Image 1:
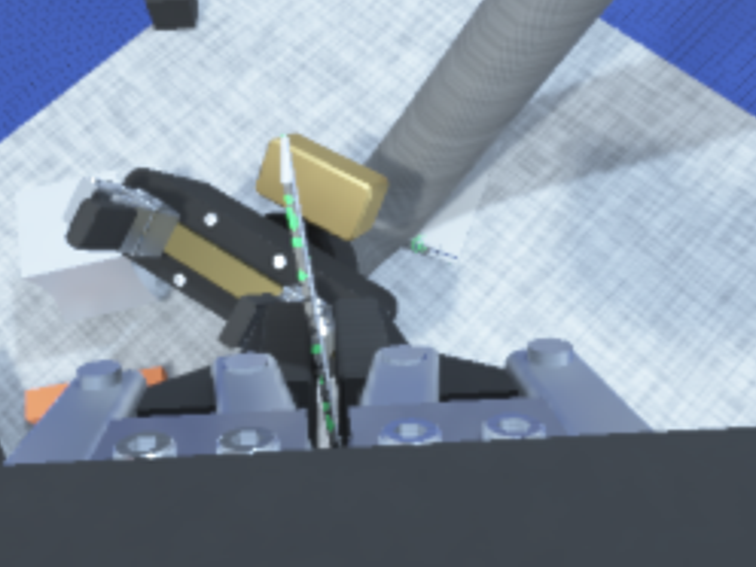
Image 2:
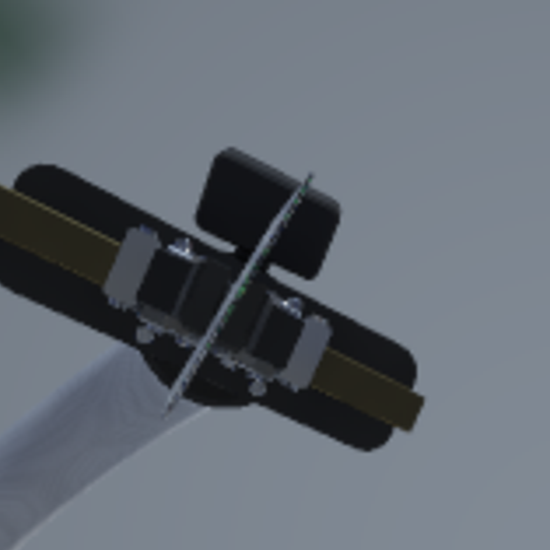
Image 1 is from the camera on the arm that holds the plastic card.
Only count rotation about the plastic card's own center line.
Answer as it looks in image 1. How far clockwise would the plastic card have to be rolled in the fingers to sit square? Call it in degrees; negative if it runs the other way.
7
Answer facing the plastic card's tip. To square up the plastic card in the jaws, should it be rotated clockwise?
no
